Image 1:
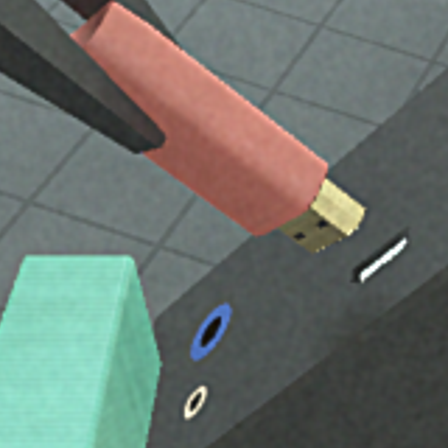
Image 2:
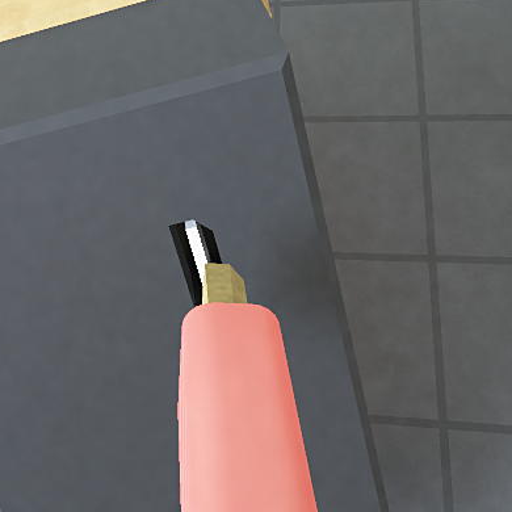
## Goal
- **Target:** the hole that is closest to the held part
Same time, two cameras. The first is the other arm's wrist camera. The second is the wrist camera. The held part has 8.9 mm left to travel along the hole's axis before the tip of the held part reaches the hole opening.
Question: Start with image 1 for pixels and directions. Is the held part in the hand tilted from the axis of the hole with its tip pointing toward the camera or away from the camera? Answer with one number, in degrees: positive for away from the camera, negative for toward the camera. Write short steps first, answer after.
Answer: Tip at (335, 234)
30 mm back along its center line: (185, 121)
If it were straight, that would be at (181, 129)
The difference has a component of 1.3 px away from the camera
At about 1.78 px/mm, that's 1.3 / 1.78 = 0.7 mm
Its tail end leans asin(0.7 / 30) = 1° that way, so its tip points toward the camera
Final answer: -1

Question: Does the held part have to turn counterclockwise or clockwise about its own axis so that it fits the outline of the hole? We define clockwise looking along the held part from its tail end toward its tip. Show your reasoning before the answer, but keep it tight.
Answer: Across its tip, its midline runs from (331, 245) to (340, 224)
Matched to the hole, that would run from (333, 243) to (337, 225)
So it's rolled about 17° clockwise
Final answer: counterclockwise

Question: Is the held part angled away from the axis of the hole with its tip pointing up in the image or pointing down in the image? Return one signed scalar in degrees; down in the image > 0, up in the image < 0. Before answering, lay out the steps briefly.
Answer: Tip at (335, 234)
30 mm back along its center line: (185, 121)
If it were straight, that would be at (181, 129)
The difference has a component of 8.8 px up in the image
At about 6.65 px/mm, that's 8.8 / 6.65 = 1.3 mm
Its tail end leans asin(1.3 / 30) = 2° that way, so its tip points down in the image
Final answer: +2

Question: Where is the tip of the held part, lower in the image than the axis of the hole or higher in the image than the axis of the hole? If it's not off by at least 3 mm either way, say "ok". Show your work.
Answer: Tip at (335, 234), hole at (379, 257)
Gap along the axis ≈ 8.9 mm
Pushed straight in, it lands at (377, 263)
Its miss has a component of 5.8 px down in the image
Scale that way ≈ 6.15 px/mm
Offset = 5.8 / 6.15 = 0.9 mm
Final answer: ok

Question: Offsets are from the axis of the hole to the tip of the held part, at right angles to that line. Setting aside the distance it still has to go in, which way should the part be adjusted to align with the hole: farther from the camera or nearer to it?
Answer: Farther

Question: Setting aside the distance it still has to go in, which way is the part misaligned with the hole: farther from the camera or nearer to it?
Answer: Nearer

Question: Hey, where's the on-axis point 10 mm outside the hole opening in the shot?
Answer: (331, 225)

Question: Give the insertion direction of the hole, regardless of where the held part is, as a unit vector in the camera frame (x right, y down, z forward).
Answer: [0.72, 0.50, 0.48]

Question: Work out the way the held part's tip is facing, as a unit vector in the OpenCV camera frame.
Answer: [0.71, 0.54, 0.45]

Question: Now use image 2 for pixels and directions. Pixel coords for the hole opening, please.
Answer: (202, 267)

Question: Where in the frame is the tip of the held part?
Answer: (220, 312)

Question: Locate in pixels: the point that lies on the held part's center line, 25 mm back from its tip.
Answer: (240, 491)

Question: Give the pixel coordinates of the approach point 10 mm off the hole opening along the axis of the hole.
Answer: (211, 319)

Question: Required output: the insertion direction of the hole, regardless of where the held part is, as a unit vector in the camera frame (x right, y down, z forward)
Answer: [0.01, -0.43, 0.90]

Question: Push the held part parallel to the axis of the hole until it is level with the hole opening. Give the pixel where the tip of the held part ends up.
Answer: (212, 267)

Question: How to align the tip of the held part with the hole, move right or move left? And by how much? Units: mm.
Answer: left, 1.2 mm

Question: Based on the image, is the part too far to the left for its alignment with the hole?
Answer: No
